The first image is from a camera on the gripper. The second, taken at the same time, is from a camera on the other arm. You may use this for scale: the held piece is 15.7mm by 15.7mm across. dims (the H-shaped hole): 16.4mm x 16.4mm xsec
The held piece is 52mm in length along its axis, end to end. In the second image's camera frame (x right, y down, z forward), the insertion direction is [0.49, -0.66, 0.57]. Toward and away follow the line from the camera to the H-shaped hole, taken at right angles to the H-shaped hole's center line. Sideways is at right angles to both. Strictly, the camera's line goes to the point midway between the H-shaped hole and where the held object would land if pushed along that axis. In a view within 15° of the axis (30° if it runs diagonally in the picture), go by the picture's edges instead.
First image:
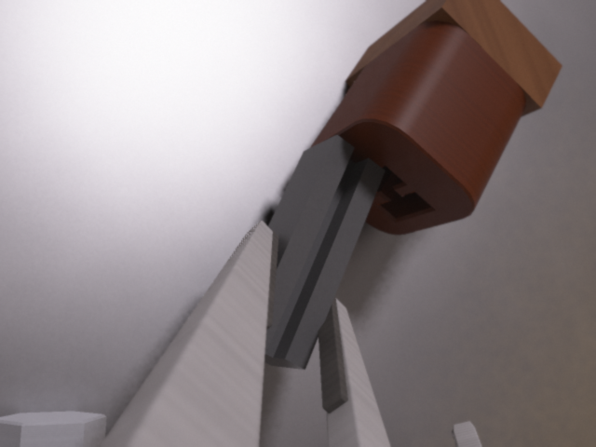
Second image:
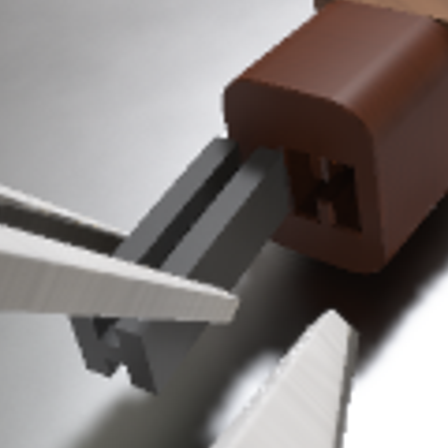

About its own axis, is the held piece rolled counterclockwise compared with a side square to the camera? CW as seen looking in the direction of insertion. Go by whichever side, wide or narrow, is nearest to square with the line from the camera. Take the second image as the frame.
Yes
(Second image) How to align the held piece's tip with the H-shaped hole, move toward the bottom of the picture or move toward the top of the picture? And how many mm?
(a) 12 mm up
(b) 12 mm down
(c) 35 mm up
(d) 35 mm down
b
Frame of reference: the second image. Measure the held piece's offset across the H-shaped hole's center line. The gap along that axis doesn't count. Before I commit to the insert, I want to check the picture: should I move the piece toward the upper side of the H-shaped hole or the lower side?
Move it toward the lower side in the picture.
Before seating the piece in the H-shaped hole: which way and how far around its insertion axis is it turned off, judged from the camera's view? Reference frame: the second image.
clockwise 4°
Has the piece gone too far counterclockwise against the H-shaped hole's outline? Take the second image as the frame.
No
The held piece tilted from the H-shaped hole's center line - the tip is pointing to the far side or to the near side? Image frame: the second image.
Far side
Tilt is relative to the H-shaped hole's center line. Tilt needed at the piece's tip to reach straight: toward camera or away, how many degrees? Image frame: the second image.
Toward, 6°
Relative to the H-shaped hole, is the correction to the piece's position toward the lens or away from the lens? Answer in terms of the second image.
Toward the lens
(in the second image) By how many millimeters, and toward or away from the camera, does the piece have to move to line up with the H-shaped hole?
10 mm toward the camera.
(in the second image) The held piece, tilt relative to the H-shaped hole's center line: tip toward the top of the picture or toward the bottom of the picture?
Up
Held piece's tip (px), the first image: [343, 160]
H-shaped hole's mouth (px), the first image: [390, 195]
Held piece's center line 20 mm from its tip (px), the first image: [314, 227]
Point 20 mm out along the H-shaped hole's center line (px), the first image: [355, 256]
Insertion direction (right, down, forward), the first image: [0.50, -0.77, 0.40]
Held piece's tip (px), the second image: [252, 174]
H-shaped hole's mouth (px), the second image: [320, 191]
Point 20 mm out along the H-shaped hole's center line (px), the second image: [261, 252]
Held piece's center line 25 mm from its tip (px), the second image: [190, 251]
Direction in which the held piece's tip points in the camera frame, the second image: [0.37, -0.69, 0.62]
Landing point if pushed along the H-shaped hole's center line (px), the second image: [256, 170]
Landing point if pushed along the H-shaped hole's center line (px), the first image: [346, 156]
